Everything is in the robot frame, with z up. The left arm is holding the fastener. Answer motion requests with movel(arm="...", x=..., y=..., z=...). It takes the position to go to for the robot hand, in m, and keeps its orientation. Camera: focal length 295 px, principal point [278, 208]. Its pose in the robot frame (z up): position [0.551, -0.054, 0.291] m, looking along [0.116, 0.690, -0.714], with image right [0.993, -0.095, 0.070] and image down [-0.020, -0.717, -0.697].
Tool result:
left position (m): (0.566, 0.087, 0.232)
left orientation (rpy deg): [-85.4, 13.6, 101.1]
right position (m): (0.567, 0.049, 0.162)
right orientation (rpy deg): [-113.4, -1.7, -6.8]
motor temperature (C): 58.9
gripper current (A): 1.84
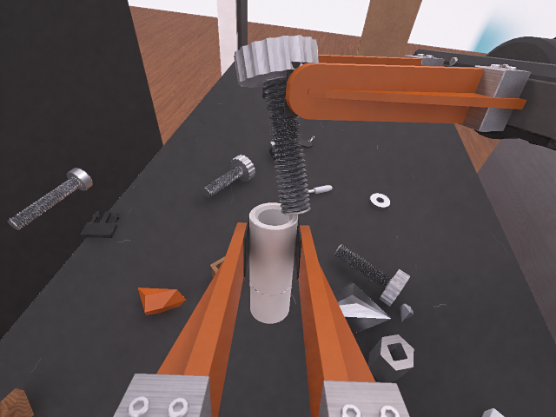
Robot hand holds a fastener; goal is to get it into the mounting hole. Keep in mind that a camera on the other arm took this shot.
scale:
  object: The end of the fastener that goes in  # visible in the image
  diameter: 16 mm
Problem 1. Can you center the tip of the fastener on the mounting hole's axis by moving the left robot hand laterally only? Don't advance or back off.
movel(arm="left", x=0.555, y=0.088, z=0.232)

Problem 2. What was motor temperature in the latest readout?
58.9 C
